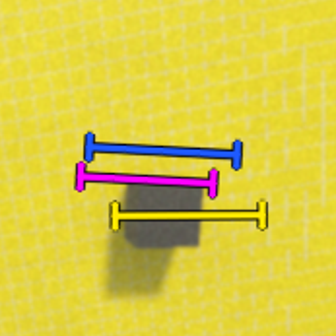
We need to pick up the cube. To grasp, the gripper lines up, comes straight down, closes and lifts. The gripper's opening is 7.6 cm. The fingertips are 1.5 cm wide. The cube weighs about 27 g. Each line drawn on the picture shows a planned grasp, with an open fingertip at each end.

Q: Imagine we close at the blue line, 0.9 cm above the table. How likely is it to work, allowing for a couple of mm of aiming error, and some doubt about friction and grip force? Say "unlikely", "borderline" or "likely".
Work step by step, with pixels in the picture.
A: Open fingertips: (89, 147) and (237, 154)
Way in: clear.
Between the pads: nothing. They close 0.7 cm to the side of it.
Answer: unlikely
